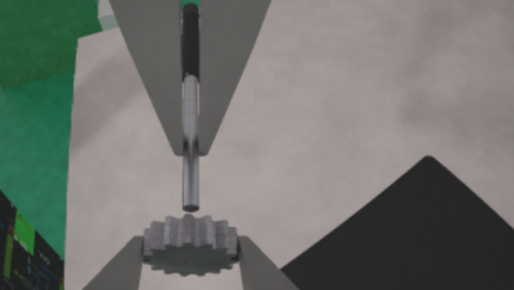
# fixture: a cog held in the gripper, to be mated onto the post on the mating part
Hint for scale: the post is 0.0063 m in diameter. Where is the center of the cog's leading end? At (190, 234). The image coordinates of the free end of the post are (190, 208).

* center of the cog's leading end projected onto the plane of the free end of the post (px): (190, 211)
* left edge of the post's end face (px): (182, 208)
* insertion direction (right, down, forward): [0.02, -0.83, 0.56]
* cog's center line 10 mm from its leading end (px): (190, 260)
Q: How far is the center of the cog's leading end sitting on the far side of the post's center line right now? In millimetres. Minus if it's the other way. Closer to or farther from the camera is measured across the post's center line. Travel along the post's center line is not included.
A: 2.1
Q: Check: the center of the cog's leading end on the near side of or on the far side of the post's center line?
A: far side
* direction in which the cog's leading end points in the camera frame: [0.02, -0.83, 0.56]
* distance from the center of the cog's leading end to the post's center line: 2.1 mm
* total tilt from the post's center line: 0°
